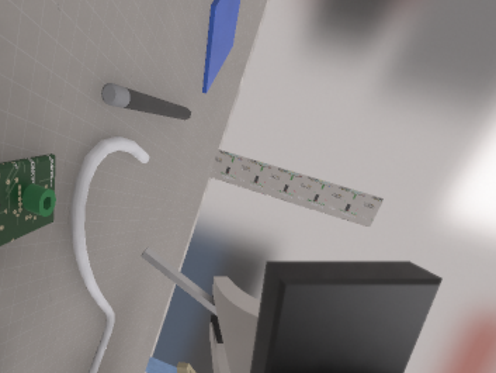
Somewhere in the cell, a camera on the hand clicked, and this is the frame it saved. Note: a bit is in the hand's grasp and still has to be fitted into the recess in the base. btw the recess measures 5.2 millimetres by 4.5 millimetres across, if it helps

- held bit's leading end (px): (144, 251)
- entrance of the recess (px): (47, 203)
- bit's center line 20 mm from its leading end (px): (189, 287)
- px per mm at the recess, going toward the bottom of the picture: 2.9
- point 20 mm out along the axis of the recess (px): (98, 221)
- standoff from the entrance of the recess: 37 mm
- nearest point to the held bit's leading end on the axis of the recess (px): (144, 238)
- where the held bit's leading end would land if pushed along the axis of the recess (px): (51, 217)

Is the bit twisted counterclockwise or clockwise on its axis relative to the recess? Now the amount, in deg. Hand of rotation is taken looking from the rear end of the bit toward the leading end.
Unclear from this view: somewhere between 35° clockwise and 7° counterclockwise. A closer look or another angle would help.

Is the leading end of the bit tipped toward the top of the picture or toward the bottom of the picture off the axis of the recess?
up

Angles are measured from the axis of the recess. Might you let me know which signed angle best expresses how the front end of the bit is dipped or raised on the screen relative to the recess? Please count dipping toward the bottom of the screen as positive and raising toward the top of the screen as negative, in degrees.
-18°

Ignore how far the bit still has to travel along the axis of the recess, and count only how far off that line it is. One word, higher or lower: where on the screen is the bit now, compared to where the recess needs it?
lower

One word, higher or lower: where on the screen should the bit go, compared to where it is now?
higher

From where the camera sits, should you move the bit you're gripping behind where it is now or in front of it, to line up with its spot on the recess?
In front

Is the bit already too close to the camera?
No

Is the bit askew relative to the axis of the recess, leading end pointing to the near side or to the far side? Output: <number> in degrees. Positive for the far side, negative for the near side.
-9

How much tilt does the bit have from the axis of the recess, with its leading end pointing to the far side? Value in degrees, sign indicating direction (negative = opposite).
-9
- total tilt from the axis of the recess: 20°
